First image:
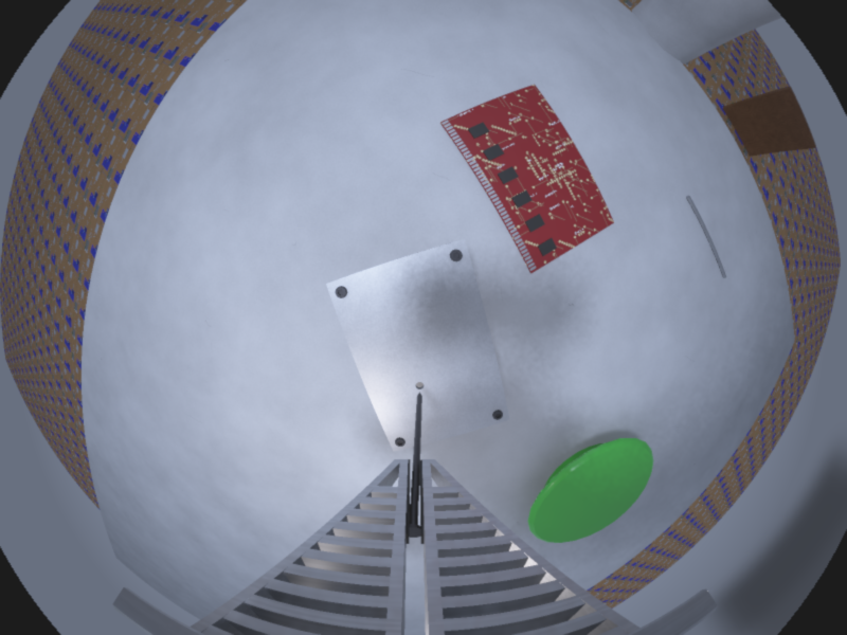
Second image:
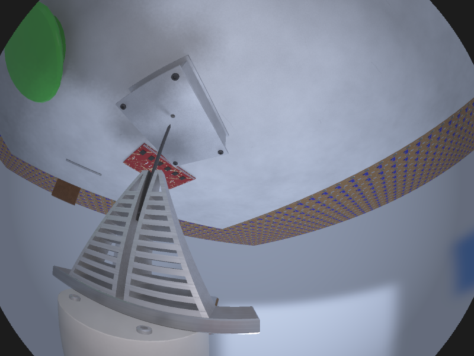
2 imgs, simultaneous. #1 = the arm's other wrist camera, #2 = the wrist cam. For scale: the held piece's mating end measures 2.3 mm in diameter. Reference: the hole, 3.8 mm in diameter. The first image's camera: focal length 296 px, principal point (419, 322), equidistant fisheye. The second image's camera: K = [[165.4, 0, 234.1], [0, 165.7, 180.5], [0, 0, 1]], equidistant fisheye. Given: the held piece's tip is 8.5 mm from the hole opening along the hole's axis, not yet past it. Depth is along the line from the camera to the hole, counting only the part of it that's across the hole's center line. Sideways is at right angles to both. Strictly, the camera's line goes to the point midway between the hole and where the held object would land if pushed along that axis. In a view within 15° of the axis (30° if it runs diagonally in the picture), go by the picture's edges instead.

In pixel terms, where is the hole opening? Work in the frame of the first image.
(419, 385)
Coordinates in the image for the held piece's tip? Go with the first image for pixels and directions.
(419, 392)
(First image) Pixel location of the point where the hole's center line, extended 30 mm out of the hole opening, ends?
(420, 421)
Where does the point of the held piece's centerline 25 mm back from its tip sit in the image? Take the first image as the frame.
(418, 427)
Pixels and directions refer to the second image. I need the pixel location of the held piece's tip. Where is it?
(170, 124)
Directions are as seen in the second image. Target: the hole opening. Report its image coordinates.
(172, 116)
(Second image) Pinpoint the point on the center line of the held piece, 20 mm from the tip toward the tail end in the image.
(163, 143)
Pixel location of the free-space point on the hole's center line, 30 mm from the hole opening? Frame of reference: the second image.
(161, 145)
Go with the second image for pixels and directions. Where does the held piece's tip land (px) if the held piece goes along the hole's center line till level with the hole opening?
(173, 117)
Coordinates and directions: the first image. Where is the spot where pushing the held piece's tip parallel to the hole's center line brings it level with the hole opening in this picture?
(419, 383)
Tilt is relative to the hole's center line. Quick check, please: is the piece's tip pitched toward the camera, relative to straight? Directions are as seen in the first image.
Yes
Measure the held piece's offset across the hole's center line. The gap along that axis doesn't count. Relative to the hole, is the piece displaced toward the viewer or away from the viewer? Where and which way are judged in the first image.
Toward the viewer
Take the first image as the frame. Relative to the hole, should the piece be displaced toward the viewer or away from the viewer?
Away from the viewer
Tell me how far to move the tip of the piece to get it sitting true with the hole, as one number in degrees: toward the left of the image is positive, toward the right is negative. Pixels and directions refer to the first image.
2°
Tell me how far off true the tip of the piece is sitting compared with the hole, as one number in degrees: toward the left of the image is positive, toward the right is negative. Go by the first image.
-2°
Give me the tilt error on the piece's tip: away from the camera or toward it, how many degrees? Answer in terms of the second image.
Away from the camera, 4°
